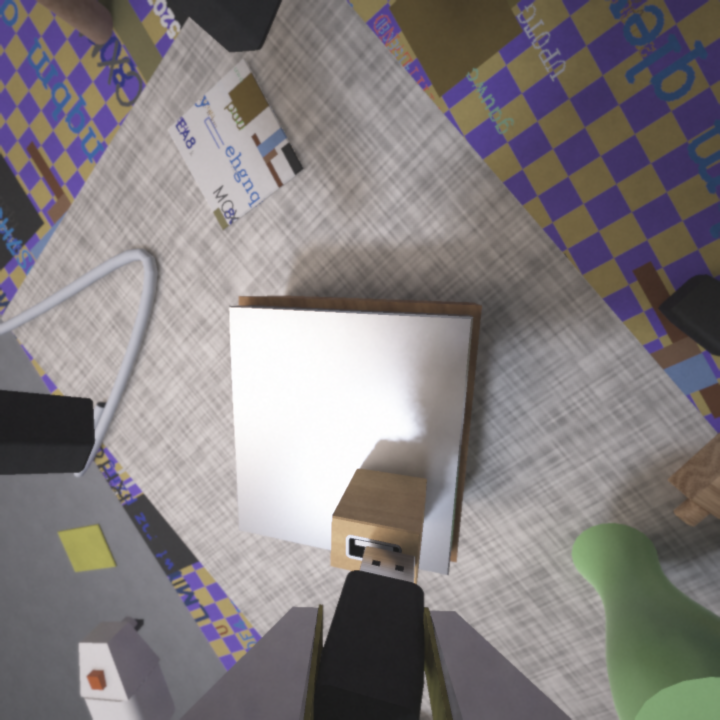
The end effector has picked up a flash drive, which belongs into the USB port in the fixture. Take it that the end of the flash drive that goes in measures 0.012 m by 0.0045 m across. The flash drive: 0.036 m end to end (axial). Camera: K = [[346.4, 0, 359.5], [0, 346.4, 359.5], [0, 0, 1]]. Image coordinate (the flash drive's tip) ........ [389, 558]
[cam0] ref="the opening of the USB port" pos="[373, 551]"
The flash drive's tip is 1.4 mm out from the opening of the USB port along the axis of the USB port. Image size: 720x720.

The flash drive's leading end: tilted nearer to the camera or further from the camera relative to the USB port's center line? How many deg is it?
further, 7 degrees
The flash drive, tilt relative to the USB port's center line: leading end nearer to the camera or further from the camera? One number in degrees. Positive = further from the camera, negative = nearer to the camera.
+7
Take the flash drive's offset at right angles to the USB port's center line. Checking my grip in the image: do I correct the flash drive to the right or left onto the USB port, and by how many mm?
Left, 4.2 mm
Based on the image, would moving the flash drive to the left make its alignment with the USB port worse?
No
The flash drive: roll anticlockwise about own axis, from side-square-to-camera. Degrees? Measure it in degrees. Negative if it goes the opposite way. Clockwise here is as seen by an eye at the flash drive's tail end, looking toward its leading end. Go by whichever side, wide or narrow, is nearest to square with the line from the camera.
+2
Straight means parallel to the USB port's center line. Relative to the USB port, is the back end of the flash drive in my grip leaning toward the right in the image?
Yes
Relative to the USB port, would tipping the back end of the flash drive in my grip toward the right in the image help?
No
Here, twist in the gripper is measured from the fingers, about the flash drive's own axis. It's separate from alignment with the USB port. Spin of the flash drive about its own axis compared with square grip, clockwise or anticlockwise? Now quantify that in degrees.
clockwise, 4 degrees
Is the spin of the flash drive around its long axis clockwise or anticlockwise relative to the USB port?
clockwise
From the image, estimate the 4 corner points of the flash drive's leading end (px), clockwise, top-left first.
[365, 544], [415, 555], [413, 573], [363, 562]
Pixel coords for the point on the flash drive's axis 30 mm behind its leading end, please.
[369, 680]
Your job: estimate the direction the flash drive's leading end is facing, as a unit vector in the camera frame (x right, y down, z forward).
[0.18, -0.07, 0.98]
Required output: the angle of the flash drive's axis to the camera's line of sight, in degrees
34 degrees
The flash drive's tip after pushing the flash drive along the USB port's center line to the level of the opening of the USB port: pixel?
[390, 554]
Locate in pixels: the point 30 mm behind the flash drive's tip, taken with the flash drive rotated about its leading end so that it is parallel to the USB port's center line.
[358, 696]
